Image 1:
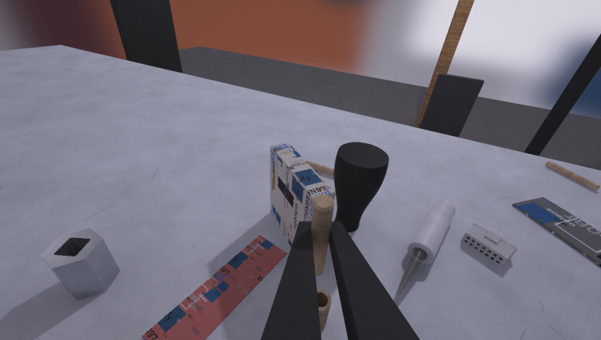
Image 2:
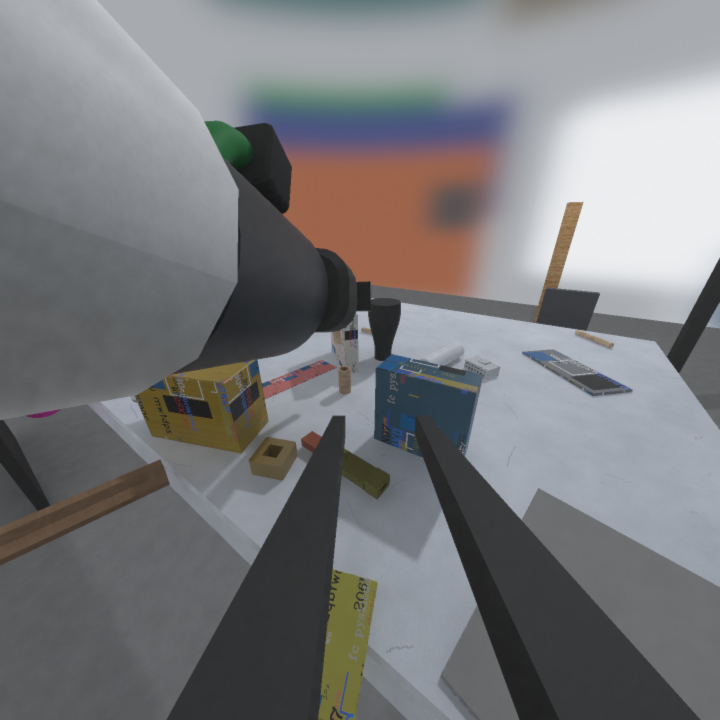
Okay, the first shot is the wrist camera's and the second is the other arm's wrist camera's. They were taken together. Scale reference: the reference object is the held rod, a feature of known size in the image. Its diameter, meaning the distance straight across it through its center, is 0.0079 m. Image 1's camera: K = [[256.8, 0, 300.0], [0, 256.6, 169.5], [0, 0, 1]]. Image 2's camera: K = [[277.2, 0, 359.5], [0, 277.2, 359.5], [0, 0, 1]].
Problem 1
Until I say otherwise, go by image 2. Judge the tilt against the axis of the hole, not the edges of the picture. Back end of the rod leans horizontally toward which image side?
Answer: Left
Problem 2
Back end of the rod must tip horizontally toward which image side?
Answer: Right
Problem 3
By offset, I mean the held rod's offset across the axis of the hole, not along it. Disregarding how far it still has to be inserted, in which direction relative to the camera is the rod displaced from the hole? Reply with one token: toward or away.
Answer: away
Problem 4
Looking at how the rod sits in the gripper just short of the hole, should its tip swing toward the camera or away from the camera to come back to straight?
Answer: Its tip should swing 10° toward the camera.
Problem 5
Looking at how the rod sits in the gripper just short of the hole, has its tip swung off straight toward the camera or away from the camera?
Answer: Its tip has swung 10° away from the camera.
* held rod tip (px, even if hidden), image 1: [316, 269]
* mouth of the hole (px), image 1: [320, 299]
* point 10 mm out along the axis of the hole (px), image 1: [322, 289]
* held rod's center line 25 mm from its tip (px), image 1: [319, 244]
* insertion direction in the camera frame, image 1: [-0.07, 0.82, 0.56]
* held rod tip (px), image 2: [338, 343]
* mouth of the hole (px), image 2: [344, 368]
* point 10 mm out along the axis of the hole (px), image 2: [344, 359]
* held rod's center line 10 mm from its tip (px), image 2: [337, 334]
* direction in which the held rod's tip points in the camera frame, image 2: [0.10, 0.80, 0.59]
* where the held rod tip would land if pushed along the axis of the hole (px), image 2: [339, 368]
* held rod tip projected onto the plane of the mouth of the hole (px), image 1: [311, 297]
